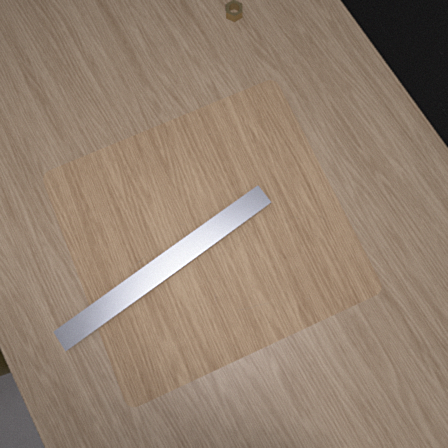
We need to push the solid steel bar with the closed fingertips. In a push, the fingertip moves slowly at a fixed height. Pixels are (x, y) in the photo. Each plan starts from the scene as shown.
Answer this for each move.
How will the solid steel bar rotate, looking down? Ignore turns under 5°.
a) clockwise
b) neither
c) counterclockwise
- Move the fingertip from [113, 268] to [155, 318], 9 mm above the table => c
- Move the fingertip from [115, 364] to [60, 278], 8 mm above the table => a
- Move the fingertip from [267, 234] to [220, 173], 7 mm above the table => c
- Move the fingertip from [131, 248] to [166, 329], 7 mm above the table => c
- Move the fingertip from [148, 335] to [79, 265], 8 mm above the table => a
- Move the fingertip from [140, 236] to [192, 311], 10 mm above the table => c
